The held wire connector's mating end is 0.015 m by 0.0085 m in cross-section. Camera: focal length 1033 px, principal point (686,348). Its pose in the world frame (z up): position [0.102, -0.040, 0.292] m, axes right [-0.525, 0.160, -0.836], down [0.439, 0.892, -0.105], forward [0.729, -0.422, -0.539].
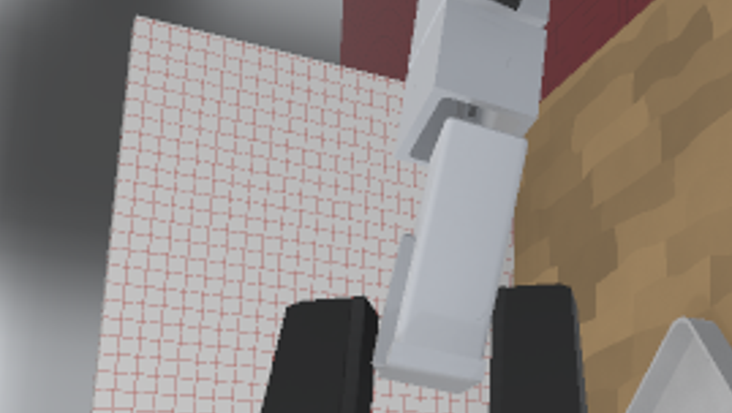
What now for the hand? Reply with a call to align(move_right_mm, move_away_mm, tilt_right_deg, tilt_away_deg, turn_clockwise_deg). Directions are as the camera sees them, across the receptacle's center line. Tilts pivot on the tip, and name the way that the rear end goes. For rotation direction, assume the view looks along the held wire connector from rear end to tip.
align(-1.7, 5.5, 5, -9, 7)
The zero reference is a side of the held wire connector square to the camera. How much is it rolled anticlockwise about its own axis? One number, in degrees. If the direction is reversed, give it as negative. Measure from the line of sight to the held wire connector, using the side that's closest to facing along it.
-5
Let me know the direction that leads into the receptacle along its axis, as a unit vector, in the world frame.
[-0.21, -0.97, -0.11]
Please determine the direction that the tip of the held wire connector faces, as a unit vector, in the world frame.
[-0.38, -0.92, -0.14]
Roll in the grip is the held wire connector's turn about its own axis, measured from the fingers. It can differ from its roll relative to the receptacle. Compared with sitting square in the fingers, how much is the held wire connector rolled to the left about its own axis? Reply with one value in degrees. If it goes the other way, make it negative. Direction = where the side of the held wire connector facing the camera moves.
-22
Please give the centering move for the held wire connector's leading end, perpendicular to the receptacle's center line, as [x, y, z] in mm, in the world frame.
[5.6, -1.2, -0.1]
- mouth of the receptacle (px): (462,138)
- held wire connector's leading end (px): (477,148)
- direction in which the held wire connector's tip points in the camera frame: [0.17, -0.97, 0.19]
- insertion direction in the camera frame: [0.05, -0.95, 0.32]
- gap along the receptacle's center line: 3.9 mm
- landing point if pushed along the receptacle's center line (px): (481,117)
